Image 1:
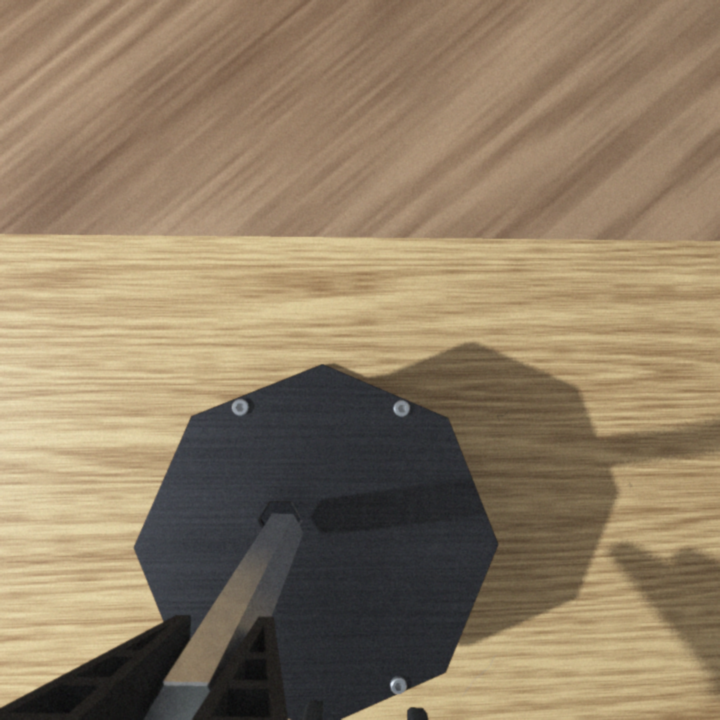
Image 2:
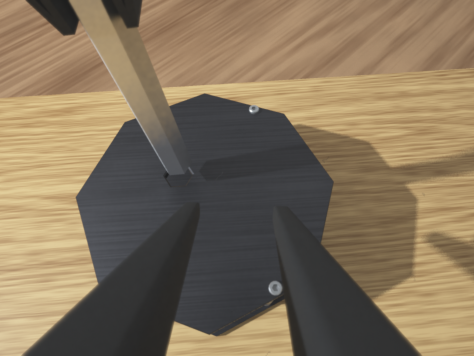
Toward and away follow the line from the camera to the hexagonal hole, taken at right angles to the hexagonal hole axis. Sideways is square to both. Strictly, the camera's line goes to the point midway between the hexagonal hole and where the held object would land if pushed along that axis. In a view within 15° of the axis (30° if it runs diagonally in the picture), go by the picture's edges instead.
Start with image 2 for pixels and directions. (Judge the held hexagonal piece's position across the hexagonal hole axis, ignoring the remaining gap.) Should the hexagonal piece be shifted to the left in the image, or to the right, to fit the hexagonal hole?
It should be shifted to the left.
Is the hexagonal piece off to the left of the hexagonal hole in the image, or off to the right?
It's off to the right.
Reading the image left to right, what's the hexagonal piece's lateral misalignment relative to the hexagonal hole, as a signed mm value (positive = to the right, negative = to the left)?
+1.3 mm
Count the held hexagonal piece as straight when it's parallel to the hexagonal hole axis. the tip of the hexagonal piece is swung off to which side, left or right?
right
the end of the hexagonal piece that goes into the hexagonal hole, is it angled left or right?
right
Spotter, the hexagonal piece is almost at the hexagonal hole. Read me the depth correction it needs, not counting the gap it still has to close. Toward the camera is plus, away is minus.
-1.0 mm
